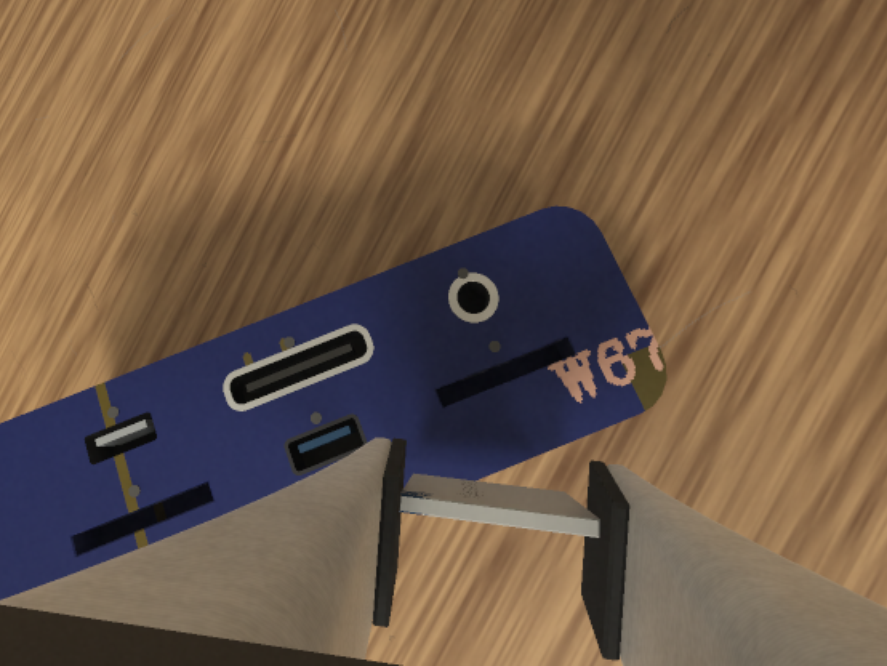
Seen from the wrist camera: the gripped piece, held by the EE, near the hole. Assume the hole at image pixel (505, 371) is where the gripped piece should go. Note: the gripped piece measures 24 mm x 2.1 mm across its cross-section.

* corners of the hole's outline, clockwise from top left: (435, 389), (567, 336), (575, 354), (443, 407)
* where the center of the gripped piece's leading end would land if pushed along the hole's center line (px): (483, 485)
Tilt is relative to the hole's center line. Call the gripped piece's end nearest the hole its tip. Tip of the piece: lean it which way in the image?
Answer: Left
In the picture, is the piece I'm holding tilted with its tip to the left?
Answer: No
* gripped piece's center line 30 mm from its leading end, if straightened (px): (508, 509)
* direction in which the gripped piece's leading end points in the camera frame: [0.13, 0.27, 0.95]
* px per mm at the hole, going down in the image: 5.8
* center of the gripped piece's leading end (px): (487, 489)
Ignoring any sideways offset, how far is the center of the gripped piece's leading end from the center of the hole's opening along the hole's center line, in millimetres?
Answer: Unclear when looking along the axis: roughly 4 to 19 mm. A look from the side would settle it.
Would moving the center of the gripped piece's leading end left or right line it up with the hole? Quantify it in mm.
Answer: right, 4.7 mm
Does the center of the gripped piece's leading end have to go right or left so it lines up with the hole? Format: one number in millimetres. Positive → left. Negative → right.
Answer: -4.7
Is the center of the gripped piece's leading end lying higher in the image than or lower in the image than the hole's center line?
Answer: lower
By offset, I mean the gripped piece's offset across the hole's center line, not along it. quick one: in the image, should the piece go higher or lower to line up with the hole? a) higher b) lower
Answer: a
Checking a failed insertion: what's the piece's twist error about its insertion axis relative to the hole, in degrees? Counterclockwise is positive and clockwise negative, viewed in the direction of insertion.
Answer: -27°
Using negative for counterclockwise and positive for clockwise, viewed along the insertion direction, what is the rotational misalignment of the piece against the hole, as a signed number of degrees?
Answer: +27°
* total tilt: 3°
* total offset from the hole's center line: 19.3 mm
